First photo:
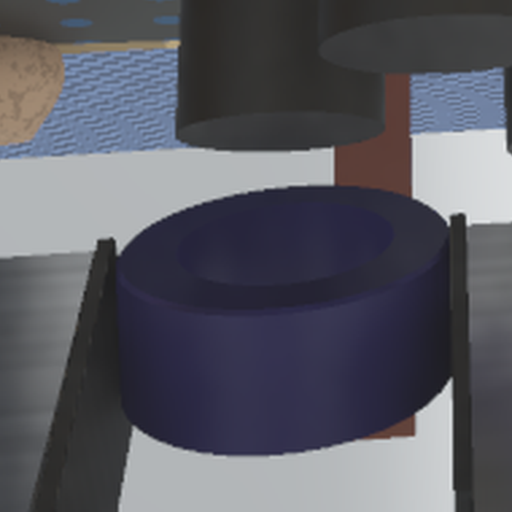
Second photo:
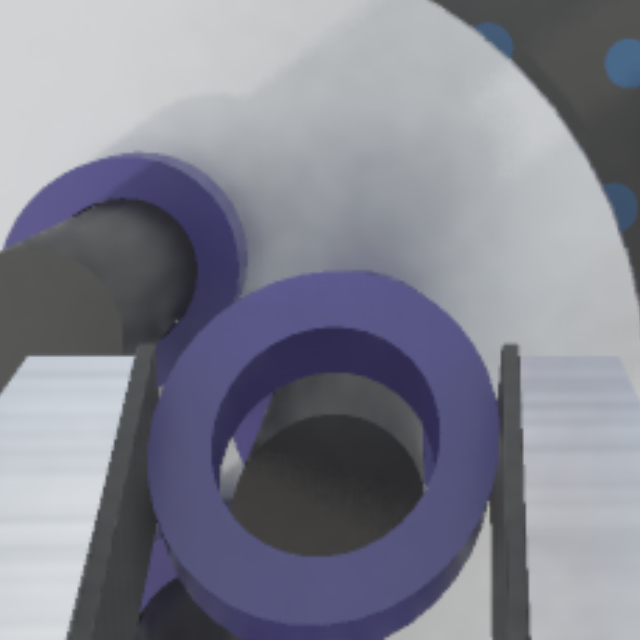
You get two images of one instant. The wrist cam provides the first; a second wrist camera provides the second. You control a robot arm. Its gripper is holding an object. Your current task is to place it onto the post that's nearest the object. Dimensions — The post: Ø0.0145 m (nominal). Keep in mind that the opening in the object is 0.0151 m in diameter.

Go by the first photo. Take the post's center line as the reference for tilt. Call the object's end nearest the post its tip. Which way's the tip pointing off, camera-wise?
Toward the camera.

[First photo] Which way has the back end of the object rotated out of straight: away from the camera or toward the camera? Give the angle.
Away from the camera, 28°

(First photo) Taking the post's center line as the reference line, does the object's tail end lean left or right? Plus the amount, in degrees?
3° right

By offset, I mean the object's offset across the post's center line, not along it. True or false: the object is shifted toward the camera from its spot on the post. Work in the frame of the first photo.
False

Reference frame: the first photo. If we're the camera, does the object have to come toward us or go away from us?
toward us
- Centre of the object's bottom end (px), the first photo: x=286, y=241
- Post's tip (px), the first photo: x=281, y=133
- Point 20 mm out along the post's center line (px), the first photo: x=276, y=445
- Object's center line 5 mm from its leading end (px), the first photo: x=288, y=310
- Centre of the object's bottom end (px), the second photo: x=327, y=478
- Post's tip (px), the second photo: x=328, y=514
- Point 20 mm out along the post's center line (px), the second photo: x=314, y=596
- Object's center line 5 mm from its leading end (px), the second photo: x=327, y=457
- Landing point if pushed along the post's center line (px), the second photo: x=332, y=456
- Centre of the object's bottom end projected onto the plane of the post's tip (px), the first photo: x=287, y=143
